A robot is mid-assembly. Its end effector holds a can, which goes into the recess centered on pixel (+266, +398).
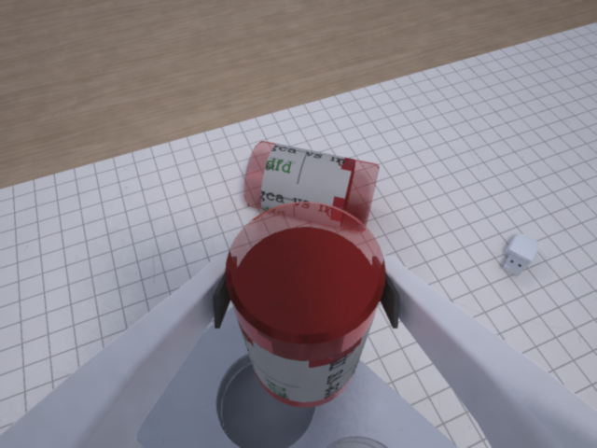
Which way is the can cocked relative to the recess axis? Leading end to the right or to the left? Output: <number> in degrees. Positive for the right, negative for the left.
1
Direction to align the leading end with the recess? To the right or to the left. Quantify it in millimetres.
Left, 19.3 mm
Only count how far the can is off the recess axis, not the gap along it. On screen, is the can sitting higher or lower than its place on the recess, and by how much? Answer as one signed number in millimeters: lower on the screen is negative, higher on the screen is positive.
+13.6 mm
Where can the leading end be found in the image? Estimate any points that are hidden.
(304, 352)
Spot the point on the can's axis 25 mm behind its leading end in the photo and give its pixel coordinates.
(304, 334)
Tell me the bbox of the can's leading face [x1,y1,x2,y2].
[256, 308, 352, 403]
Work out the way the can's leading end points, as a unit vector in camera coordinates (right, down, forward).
[0.01, 0.56, 0.83]
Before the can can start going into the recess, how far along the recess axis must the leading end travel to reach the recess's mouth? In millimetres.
Can't tell exactly when looking along the axis: probably 9 to 34 mm. A look from the side would help.
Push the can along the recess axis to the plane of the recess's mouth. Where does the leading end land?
(303, 370)
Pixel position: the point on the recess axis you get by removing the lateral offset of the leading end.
(261, 382)
